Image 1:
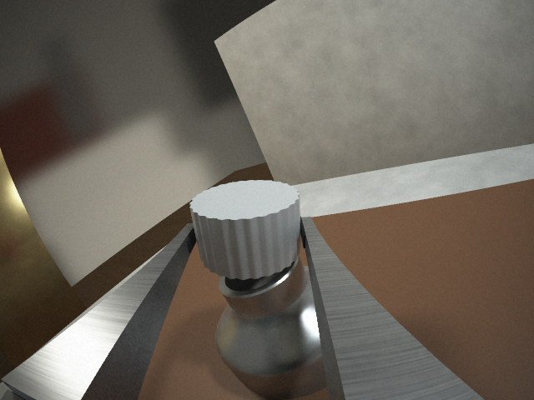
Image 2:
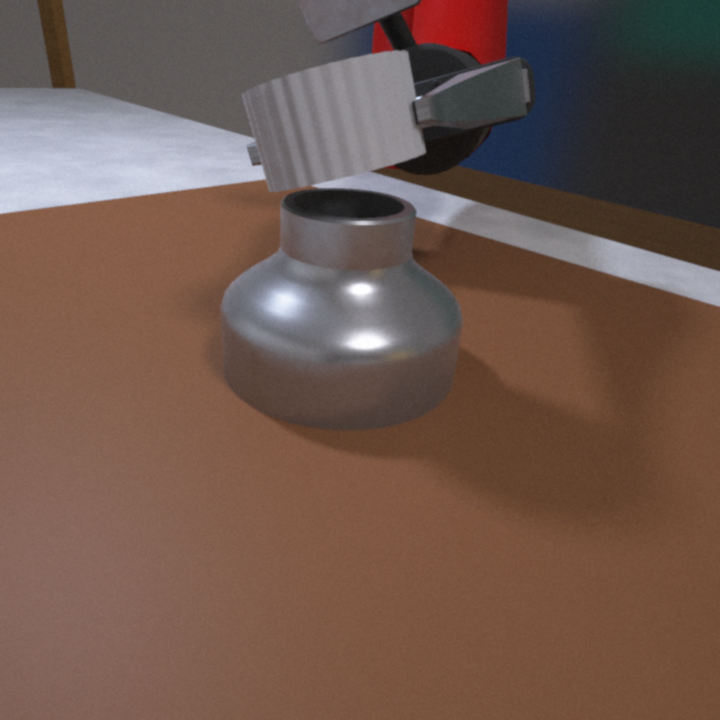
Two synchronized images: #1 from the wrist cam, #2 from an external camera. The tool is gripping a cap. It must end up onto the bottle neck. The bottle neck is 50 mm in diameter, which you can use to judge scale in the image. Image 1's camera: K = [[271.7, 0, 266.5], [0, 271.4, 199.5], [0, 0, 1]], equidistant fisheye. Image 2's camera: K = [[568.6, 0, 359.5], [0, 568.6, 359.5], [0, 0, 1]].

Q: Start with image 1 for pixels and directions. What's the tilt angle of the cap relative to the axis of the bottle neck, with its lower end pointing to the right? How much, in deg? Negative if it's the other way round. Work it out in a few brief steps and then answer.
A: Lower end at (250, 248)
30 mm back along its center line: (244, 199)
If it were straight, that would be at (227, 202)
The difference has a component of 16.7 px to the right
At about 1.91 px/mm, that's 16.7 / 1.91 = 8.7 mm
Its top leans asin(8.7 / 30) = 17° that way, so its lower end points to the left
=> -17
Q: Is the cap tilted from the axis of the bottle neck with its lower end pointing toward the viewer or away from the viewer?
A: Away
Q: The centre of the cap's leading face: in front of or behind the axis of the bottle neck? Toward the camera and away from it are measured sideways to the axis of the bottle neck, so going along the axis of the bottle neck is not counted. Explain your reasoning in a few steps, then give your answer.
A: Image 1: lower end at (250, 248), bottle neck at (256, 267)
Image 2: lower end at (346, 171), bottle neck at (349, 202)
Let g be the gap along the axis, d the offset away from image 1's camera, and s the offset to the right in image 1
s ≈ 1.4 mm
In image 1 it looks 10.9 mm out along the axis: 0.87 g + 0.49 d = 10.9
In image 2 it looks 10.7 mm out along the axis: 0.97 g - 0.24 d = 10.7
Solving: g = 11.5 mm, d = 1.8 mm
=> Behind
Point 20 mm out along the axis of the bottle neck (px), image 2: (352, 145)
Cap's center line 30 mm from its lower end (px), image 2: (325, 80)
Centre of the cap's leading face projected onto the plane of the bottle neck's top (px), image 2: (345, 203)
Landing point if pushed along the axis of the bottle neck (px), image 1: (258, 264)
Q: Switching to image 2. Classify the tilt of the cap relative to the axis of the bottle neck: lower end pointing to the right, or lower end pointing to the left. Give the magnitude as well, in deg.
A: Right, 17°
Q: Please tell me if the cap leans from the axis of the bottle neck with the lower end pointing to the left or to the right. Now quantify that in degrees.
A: Right, 17°
